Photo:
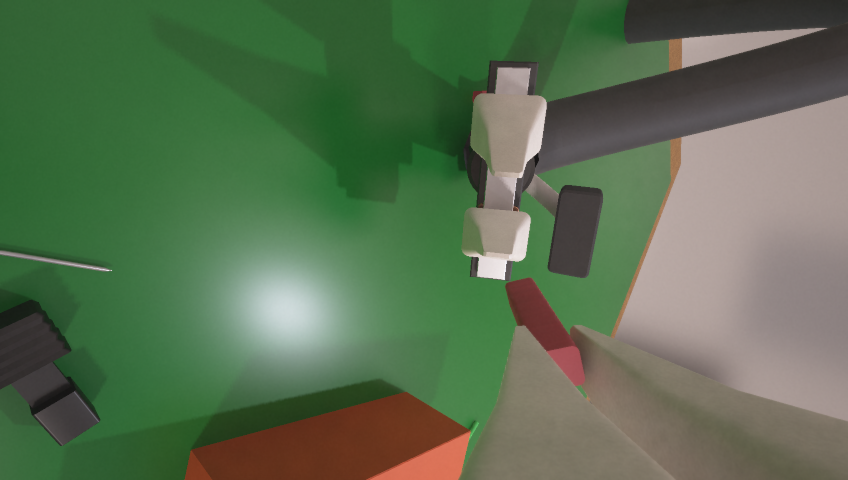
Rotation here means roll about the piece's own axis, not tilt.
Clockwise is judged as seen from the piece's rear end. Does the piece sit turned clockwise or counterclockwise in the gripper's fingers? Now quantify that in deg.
counterclockwise, 16°

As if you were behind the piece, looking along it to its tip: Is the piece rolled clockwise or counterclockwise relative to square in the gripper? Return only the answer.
counterclockwise

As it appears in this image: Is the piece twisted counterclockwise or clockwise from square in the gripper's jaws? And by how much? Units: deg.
counterclockwise, 16°

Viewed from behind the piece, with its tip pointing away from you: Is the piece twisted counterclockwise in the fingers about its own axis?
yes
